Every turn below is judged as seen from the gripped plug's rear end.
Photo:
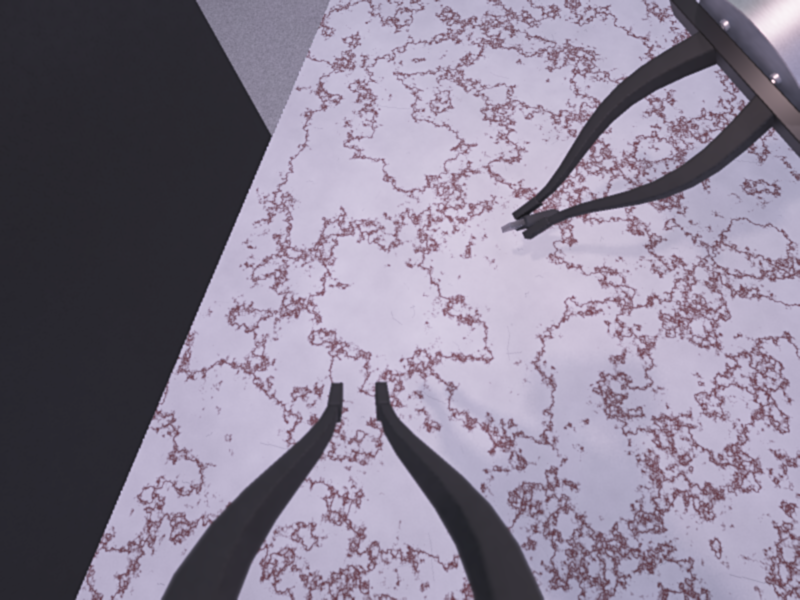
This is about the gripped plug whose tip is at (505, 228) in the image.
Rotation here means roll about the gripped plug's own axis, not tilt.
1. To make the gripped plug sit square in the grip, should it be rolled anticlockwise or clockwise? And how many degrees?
17° clockwise

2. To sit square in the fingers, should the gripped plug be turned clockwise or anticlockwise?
Clockwise
